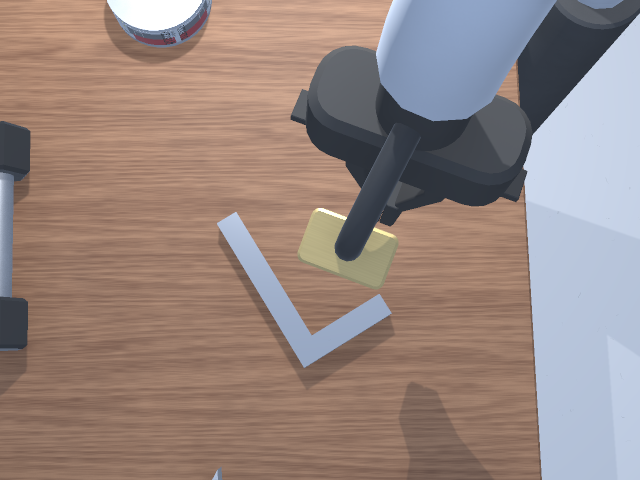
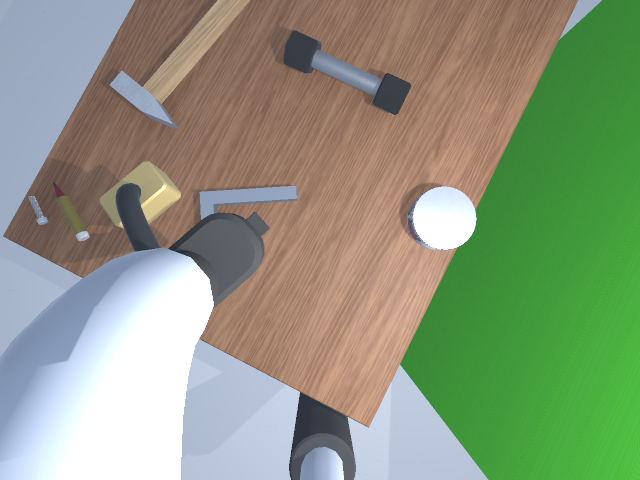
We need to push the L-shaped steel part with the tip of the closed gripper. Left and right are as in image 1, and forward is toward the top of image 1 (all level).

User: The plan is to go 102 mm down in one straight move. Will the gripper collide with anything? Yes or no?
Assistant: No
